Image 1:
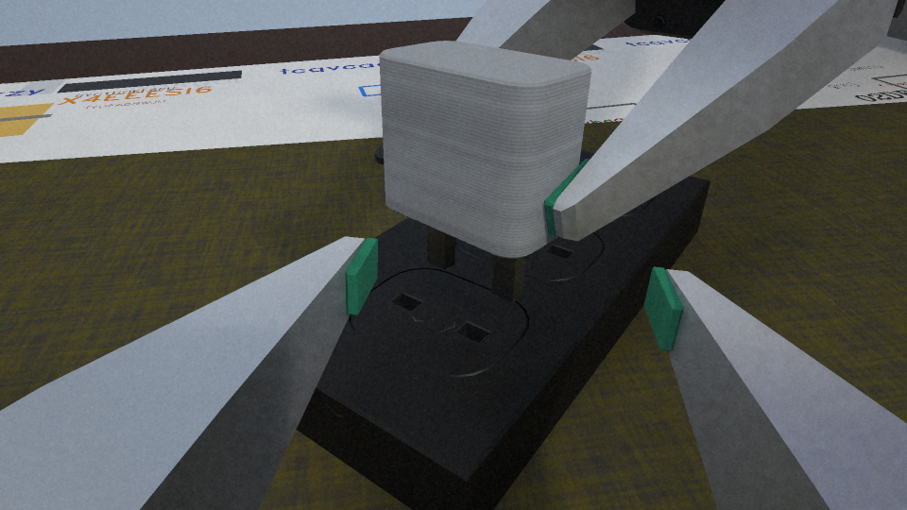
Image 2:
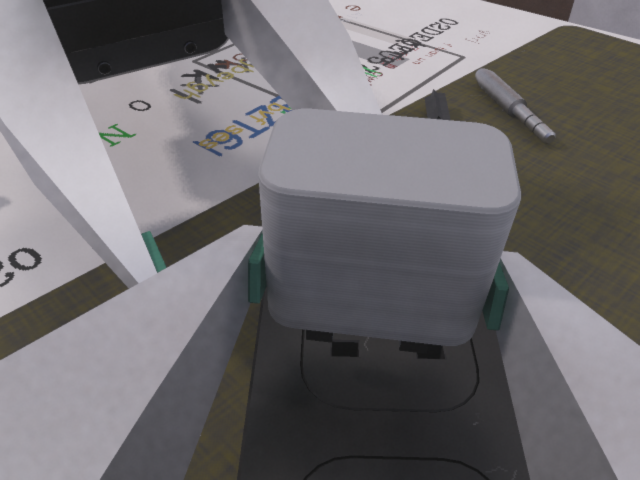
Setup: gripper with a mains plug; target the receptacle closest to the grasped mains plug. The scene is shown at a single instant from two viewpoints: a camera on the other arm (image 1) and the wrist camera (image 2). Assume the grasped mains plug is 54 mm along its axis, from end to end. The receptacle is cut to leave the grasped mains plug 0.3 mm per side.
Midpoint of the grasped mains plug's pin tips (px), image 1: x=472, y=279
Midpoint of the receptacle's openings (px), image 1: x=438, y=315
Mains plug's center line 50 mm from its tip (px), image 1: x=480, y=79
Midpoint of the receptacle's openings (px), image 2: x=387, y=349
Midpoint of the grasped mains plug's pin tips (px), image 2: x=366, y=340
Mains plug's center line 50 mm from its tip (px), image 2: x=387, y=173
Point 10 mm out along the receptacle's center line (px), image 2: x=391, y=324
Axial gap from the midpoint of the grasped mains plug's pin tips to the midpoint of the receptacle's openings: 10.7 mm
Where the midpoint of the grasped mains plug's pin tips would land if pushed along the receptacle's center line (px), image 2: x=363, y=368
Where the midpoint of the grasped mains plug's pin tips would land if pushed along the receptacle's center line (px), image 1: x=472, y=313

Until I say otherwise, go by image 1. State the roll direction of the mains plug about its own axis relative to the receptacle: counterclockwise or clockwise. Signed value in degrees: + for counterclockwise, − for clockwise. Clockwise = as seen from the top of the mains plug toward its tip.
-6

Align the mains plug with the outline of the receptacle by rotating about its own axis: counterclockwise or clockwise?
Counterclockwise

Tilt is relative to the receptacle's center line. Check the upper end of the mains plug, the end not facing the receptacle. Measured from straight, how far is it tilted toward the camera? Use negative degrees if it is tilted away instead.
-3°

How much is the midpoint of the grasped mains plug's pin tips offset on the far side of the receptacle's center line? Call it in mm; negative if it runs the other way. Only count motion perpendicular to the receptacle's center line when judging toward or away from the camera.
0.9

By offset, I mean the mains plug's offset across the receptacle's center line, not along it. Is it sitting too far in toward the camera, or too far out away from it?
Too far out away from it

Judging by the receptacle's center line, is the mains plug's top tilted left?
No

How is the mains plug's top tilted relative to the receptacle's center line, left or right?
Right

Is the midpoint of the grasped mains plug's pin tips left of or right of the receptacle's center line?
Right

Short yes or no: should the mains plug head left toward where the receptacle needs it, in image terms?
Yes
